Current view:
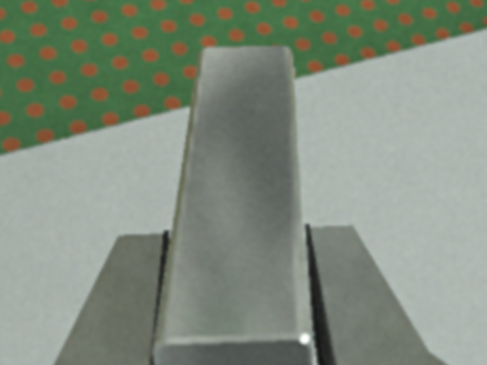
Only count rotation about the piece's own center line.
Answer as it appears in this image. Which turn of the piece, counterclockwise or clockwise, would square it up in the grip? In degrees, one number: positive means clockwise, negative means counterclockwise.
1
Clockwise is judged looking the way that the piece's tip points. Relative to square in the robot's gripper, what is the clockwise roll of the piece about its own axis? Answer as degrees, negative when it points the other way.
-1
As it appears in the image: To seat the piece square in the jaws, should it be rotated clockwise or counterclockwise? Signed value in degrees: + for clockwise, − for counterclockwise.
1
